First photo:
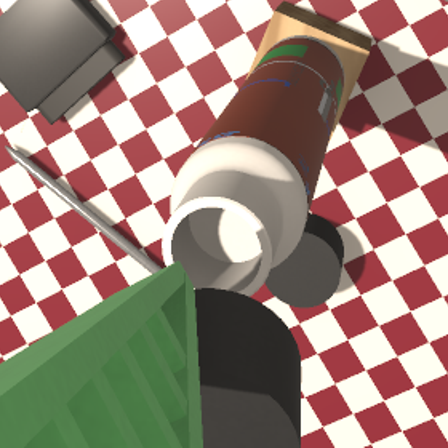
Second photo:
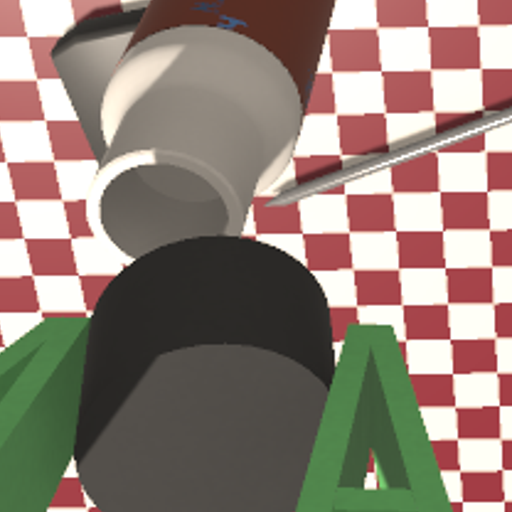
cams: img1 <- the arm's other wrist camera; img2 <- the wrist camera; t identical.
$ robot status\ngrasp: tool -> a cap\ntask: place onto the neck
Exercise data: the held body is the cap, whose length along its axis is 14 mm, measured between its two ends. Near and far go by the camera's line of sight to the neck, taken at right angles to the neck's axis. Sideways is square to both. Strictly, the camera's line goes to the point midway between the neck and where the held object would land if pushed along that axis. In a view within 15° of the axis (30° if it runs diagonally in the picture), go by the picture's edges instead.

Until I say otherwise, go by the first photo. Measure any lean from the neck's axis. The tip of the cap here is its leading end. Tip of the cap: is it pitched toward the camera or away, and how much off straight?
Toward, 7°
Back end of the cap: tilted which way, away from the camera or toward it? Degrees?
Away from the camera, 7°
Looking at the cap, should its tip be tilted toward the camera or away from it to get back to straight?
away
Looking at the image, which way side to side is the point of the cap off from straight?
Left
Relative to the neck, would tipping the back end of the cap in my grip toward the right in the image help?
No
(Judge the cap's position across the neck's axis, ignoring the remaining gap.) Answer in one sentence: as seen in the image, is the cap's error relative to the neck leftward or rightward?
Its error is rightward.
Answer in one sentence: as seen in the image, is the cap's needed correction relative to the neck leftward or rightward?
Its needed correction is leftward.
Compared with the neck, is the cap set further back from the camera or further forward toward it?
Further back
